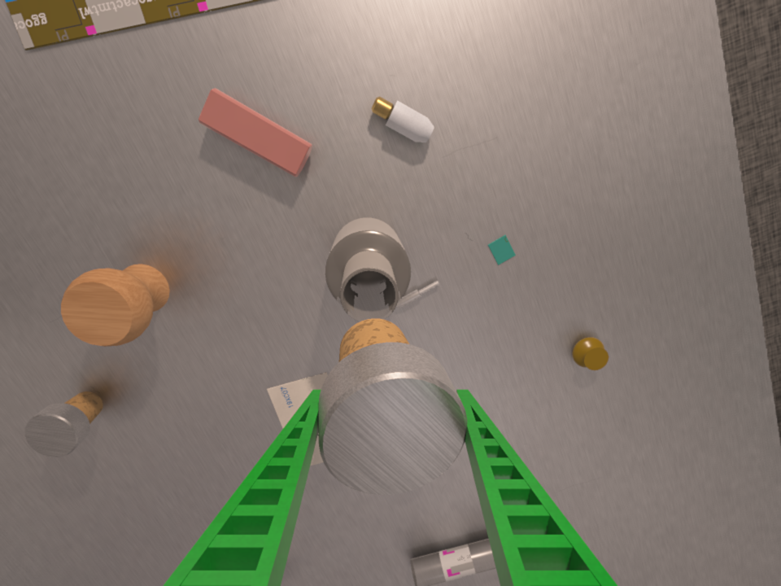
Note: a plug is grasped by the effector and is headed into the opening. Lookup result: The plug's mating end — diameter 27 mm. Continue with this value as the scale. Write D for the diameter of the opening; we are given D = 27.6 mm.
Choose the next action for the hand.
Tilt the plug's rear end 5° left and 5° toward the camera, pivoting on its tip. Move the plug 4.5 mm away from the camera. Then slide it straight in.
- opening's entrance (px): (369, 296)
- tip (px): (373, 349)
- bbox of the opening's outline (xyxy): [343, 270, 395, 320]
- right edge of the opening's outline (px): (395, 294)
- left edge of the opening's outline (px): (343, 297)
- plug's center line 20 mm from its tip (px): (381, 380)
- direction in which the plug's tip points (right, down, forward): [-0.16, -0.37, 0.92]
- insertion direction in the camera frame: [-0.06, -0.28, 0.96]
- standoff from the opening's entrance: 78.7 mm
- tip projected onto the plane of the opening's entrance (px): (369, 288)
